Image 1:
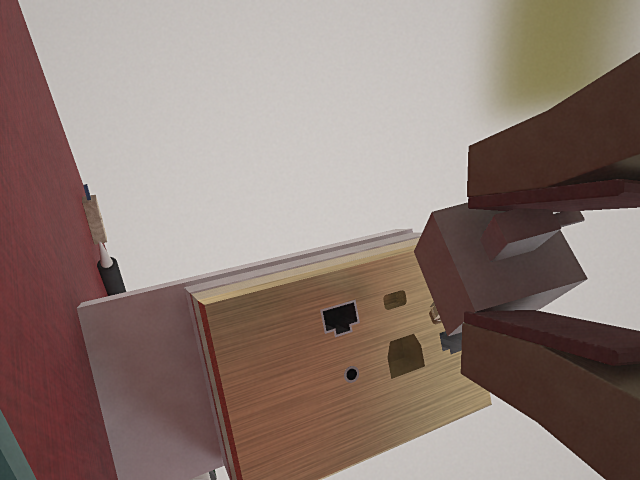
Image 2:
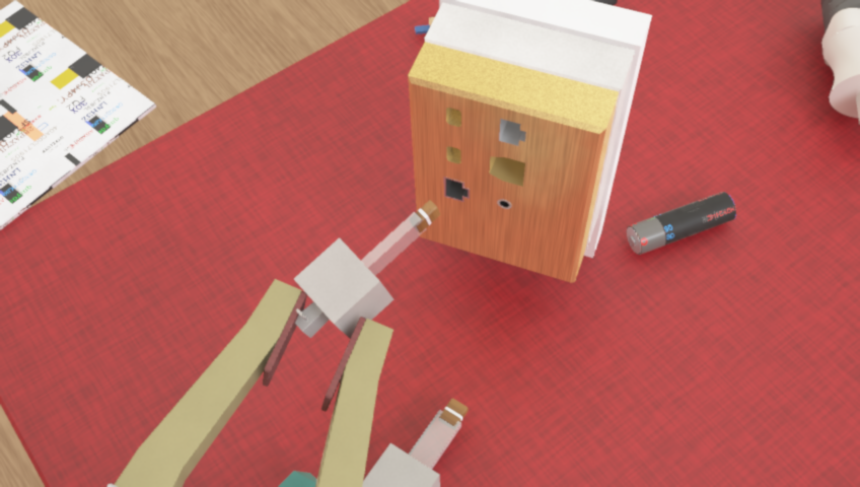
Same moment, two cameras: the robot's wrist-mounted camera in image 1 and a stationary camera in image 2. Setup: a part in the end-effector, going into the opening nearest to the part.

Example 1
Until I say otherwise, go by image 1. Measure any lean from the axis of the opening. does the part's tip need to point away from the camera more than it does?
no
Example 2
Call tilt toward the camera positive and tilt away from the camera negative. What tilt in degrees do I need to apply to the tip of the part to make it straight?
+28°
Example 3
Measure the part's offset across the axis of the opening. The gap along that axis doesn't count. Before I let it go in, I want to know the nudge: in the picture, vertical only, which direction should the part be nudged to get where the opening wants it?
Up
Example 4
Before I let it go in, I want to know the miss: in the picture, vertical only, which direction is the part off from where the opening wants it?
Down
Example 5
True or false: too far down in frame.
True
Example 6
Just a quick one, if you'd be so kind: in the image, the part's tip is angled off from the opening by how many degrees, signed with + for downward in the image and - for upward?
+18°
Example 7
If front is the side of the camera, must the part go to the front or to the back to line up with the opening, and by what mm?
To the front, 2.1 mm.
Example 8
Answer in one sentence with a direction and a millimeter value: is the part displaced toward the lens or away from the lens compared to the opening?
It is displaced 2.1 mm away from the lens.
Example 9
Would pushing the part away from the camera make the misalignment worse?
Yes
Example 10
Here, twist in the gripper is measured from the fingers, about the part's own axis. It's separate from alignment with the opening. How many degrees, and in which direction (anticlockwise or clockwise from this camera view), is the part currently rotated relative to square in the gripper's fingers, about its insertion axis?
18°, anticlockwise
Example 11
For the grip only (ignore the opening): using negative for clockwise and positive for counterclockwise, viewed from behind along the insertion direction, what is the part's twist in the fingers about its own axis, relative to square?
18°
